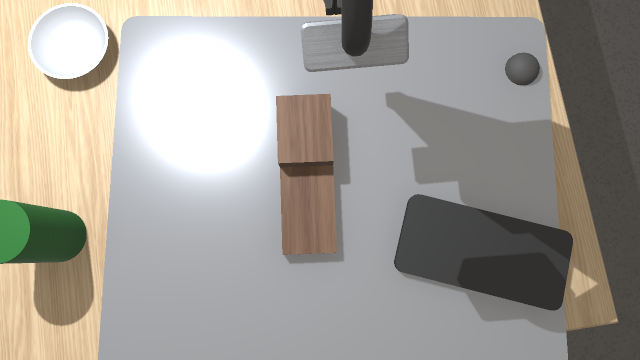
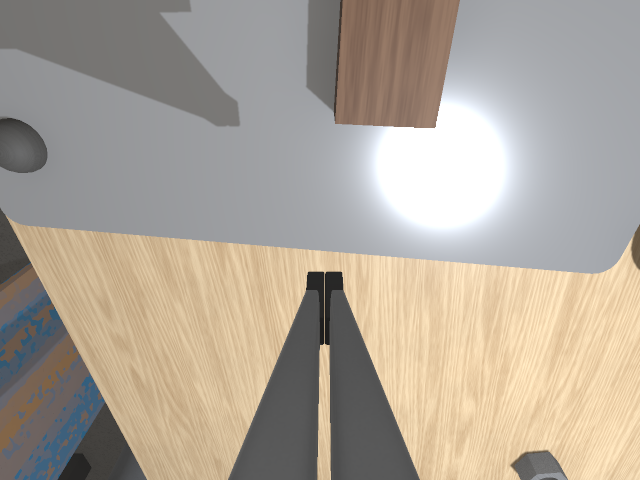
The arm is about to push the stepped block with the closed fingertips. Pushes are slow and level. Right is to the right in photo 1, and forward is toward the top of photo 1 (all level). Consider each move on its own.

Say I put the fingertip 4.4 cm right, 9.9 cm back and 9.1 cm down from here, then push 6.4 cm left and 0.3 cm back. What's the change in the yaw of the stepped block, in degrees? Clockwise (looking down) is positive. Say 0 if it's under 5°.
0

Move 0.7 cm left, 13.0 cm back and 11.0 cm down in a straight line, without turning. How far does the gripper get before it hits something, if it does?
About 12.4 cm

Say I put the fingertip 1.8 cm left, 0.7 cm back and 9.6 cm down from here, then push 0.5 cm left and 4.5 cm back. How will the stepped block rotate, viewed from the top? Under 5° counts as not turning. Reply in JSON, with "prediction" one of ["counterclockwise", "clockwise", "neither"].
{"prediction": "neither"}

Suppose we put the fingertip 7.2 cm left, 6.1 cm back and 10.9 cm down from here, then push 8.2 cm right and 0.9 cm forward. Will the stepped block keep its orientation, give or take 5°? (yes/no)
no

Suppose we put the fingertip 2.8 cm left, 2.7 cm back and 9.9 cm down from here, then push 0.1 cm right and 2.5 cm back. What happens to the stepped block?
It slides along with almost no turn.

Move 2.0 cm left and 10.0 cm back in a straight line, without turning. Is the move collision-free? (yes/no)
yes

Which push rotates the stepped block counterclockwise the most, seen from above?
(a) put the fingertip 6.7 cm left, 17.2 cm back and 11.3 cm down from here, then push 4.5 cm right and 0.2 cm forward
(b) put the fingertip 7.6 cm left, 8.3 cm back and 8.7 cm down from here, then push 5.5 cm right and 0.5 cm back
(a)

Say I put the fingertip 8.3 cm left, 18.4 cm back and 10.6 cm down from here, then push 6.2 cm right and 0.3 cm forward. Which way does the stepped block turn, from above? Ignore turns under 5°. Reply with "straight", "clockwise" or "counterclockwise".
counterclockwise

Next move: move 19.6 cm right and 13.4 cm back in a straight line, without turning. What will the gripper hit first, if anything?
Nothing

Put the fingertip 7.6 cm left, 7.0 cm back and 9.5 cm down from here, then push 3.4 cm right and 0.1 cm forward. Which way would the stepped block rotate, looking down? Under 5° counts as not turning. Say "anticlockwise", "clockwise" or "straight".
clockwise
